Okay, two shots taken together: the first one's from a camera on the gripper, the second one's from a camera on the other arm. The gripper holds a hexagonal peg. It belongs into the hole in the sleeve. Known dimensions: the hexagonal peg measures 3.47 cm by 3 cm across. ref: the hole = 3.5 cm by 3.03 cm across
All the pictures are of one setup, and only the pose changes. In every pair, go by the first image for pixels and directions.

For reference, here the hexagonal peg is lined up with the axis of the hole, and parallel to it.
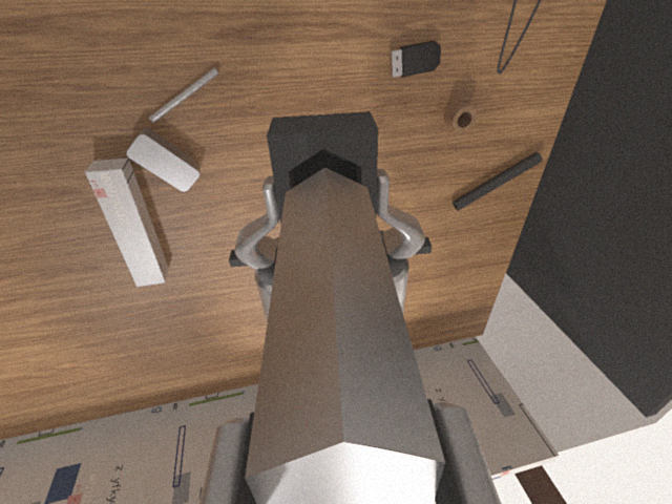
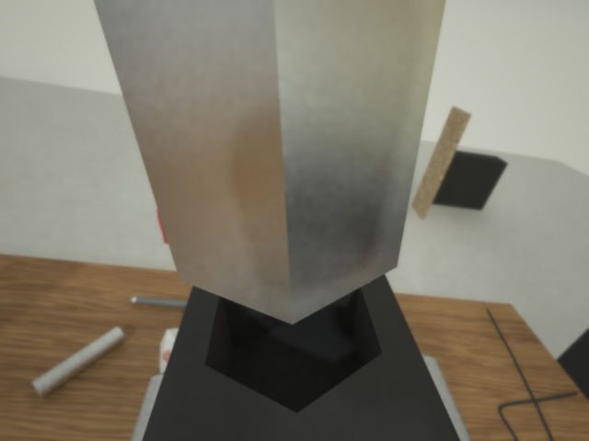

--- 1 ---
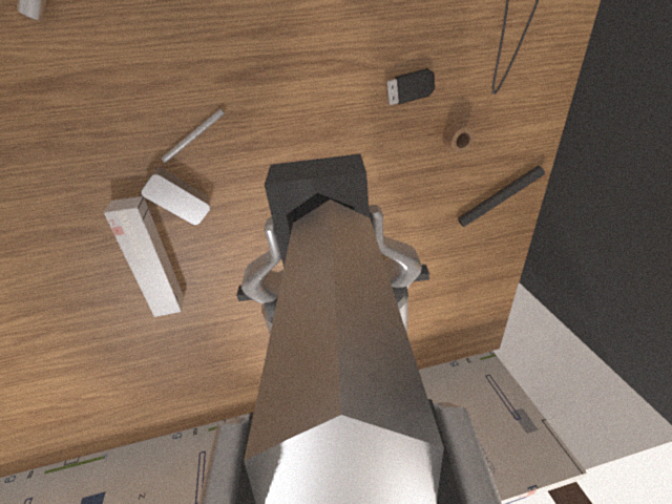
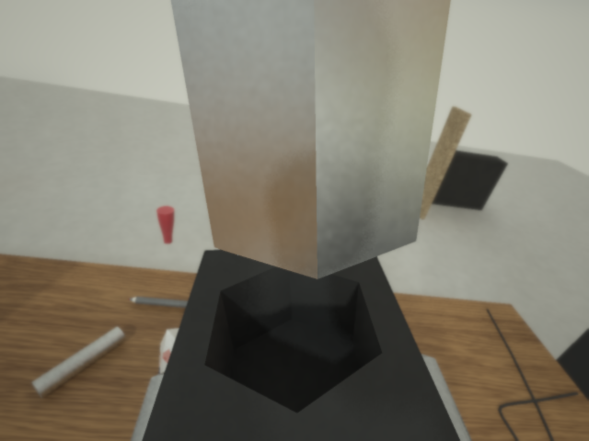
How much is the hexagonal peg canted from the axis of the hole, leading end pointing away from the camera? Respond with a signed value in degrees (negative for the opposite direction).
7

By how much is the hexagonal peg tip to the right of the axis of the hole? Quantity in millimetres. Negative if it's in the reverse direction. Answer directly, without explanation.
4.1

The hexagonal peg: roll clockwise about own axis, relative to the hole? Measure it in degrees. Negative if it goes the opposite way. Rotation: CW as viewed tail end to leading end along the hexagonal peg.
3
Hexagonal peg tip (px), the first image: (332, 240)

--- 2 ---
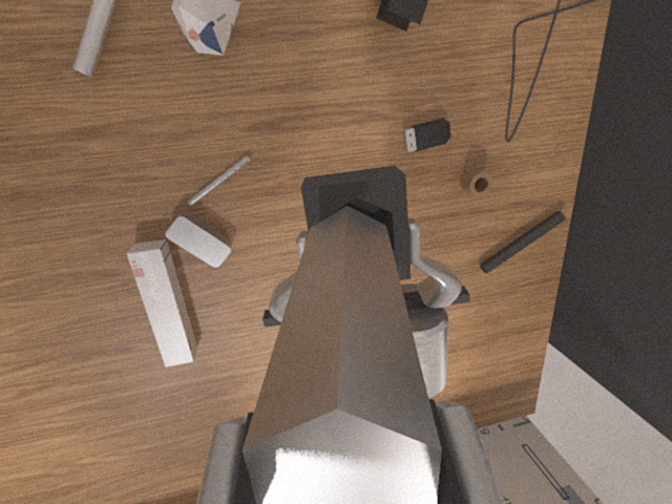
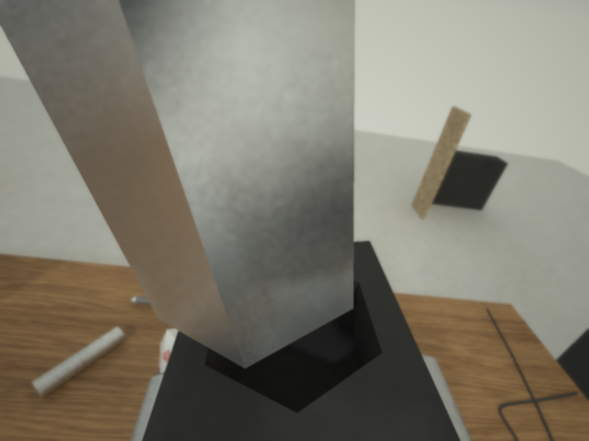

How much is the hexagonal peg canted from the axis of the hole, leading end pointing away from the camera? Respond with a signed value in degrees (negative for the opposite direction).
-2

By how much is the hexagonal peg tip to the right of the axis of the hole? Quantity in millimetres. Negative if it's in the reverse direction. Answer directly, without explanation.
-5.1

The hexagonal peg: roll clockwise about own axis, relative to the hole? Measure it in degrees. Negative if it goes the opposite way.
4
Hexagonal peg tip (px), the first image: (348, 246)

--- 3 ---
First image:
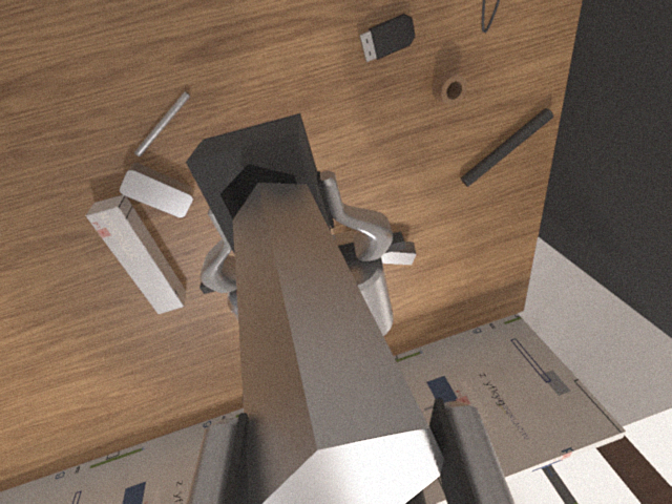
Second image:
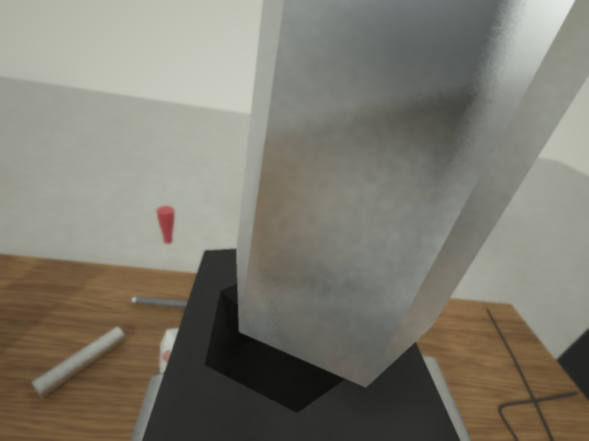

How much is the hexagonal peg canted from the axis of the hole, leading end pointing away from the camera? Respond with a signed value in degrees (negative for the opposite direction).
6

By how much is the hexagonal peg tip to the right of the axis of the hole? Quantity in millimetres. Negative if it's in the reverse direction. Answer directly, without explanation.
7.0

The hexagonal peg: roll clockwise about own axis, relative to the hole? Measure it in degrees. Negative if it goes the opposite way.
-7
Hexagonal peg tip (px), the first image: (280, 220)

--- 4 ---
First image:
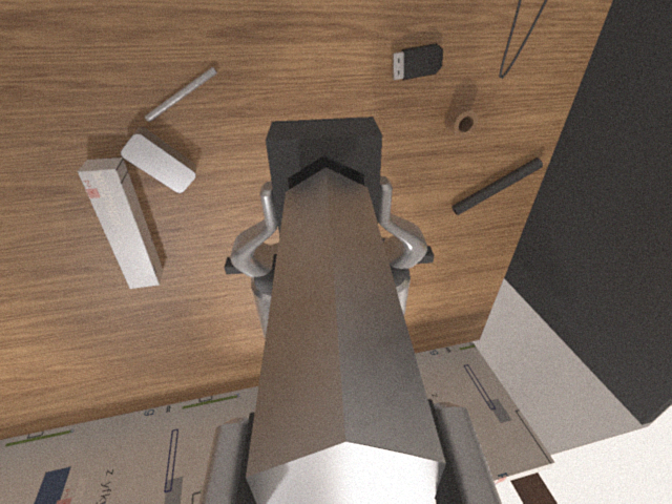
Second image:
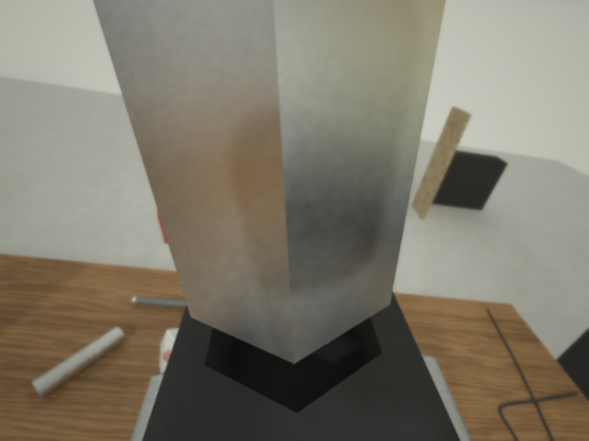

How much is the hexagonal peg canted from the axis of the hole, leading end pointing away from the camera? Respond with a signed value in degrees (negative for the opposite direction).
0

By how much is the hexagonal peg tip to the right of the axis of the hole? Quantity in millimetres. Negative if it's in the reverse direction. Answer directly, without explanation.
0.0

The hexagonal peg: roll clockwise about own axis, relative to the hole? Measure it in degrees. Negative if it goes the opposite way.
0
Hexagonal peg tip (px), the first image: (327, 210)

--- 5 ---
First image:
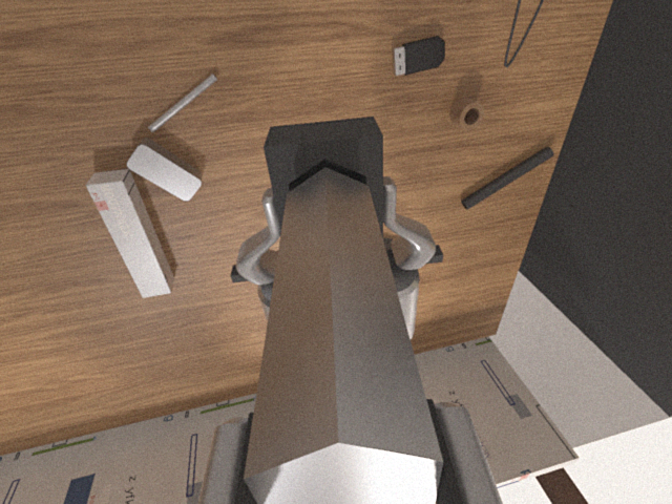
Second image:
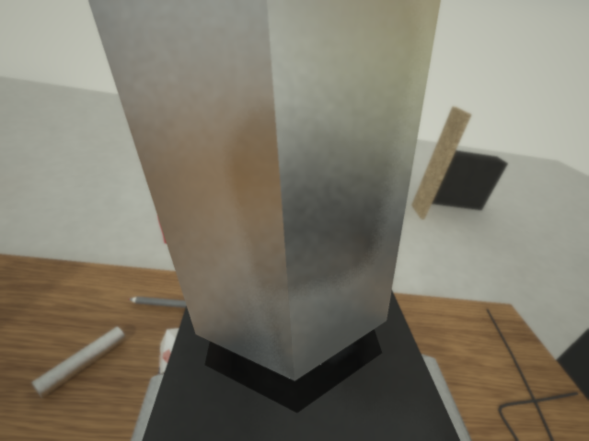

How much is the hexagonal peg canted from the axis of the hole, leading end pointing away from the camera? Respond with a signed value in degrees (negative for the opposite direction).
0

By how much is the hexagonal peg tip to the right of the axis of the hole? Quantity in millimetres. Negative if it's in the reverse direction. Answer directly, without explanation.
-0.1

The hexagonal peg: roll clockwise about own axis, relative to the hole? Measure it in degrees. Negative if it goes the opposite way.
0
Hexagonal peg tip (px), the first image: (329, 210)
